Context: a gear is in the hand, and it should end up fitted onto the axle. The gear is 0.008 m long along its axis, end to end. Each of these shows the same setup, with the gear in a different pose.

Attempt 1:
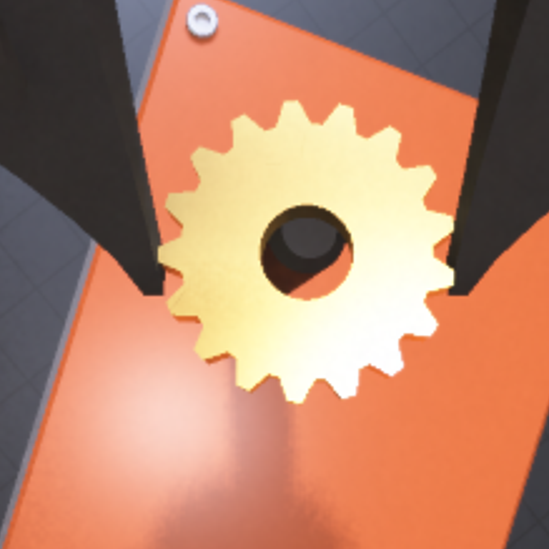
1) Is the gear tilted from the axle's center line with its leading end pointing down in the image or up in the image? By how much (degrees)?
1° down
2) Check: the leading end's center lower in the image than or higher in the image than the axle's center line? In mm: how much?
5.0 mm lower
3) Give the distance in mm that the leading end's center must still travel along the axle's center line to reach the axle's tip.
Unclear when looking along the axis: about 0 to 11 mm. A side view would settle it.

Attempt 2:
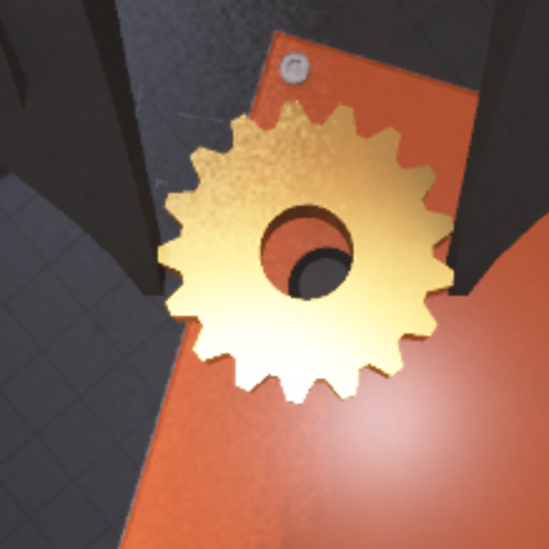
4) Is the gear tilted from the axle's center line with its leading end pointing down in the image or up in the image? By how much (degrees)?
2° down
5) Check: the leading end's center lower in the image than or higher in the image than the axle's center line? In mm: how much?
1.5 mm higher
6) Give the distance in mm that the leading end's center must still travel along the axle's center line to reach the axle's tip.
Unclear when looking along the axis: about 1 to 18 mm. A side view would settle it.

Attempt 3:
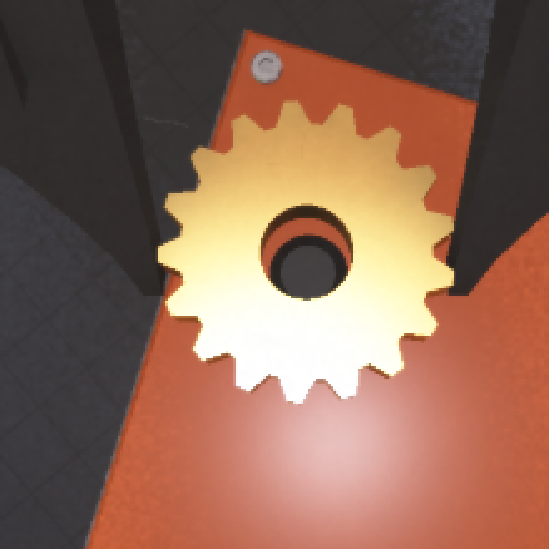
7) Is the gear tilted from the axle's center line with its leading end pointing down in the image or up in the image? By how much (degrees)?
0°
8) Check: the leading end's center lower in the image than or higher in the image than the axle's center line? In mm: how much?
0.1 mm higher
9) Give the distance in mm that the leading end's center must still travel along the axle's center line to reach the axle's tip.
Unclear when looking along the axis: about 0 to 12 mm. A side view would settle it.

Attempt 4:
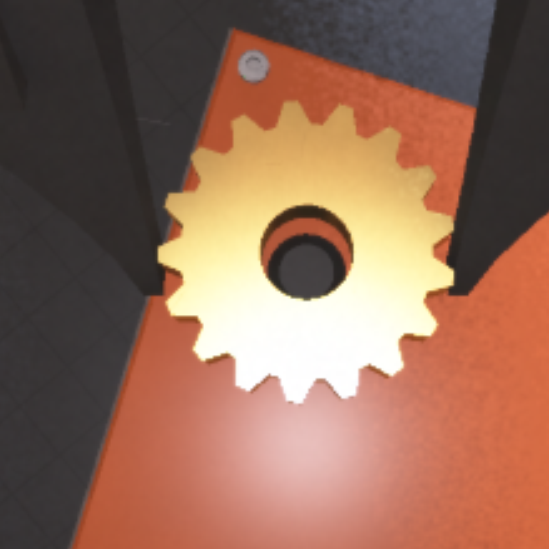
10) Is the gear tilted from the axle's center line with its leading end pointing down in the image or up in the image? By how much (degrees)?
0°
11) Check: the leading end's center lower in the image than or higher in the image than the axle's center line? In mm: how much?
0.0 mm
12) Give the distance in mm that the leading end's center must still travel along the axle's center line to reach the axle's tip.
Unclear when looking along the axis: about 0 to 12 mm. A side view would settle it.

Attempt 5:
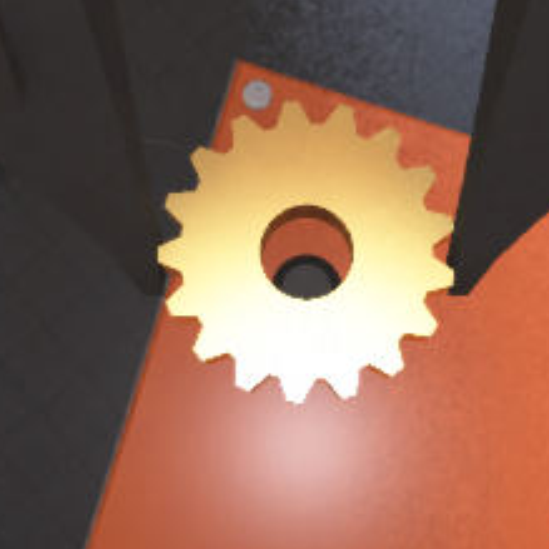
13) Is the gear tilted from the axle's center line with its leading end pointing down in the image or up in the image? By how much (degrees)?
0°
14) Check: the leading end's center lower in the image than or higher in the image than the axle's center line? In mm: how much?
0.1 mm higher
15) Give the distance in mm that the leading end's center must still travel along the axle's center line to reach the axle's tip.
Unclear when looking along the axis: about 11 to 29 mm. A side view would settle it.

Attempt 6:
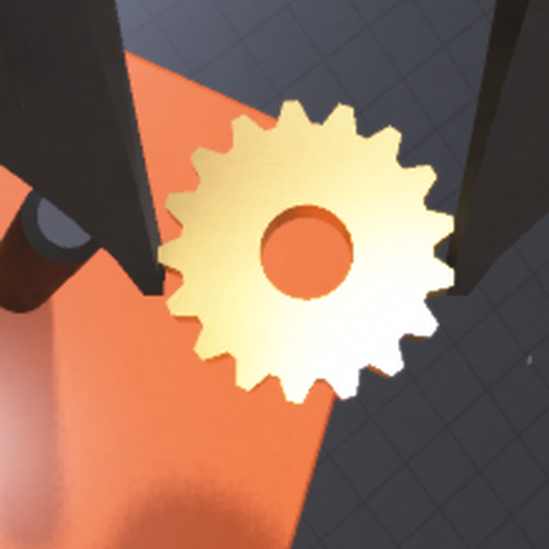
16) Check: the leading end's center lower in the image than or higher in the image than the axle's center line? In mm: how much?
4.7 mm lower
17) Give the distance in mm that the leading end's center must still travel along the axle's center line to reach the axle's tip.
Unclear when looking along the axis: about 0 to 11 mm. A side view would settle it.

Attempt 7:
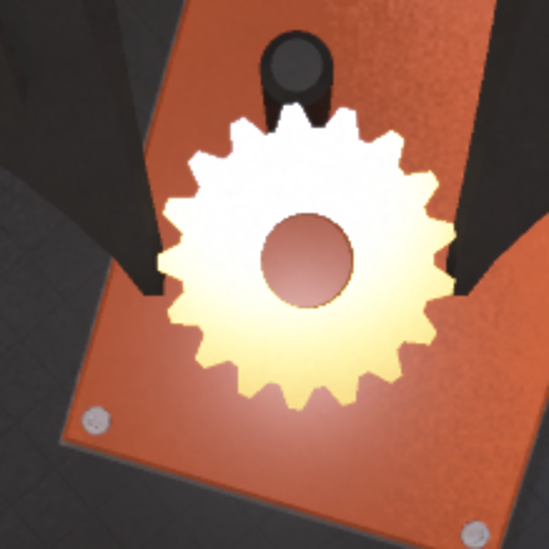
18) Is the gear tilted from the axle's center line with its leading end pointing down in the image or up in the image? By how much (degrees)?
6° up
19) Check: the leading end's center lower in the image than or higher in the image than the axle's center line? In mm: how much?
29.7 mm lower
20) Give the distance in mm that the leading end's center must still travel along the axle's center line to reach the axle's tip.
21.8 mm

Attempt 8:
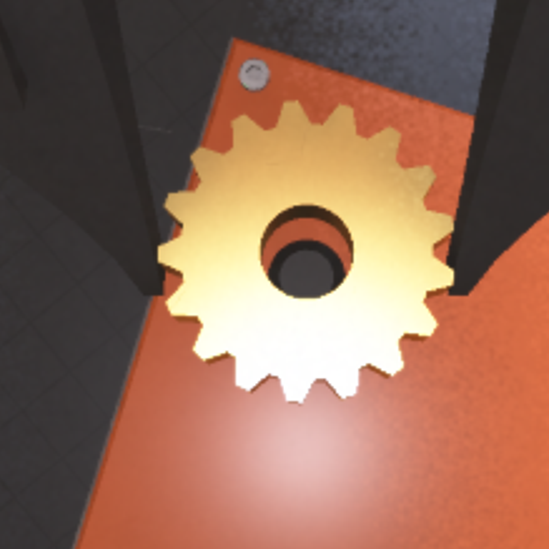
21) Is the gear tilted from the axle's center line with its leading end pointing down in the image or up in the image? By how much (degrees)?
0°
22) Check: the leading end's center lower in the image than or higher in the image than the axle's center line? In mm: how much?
0.2 mm higher
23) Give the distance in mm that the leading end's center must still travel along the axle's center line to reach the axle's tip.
Unclear when looking along the axis: about 0 to 15 mm. A side view would settle it.
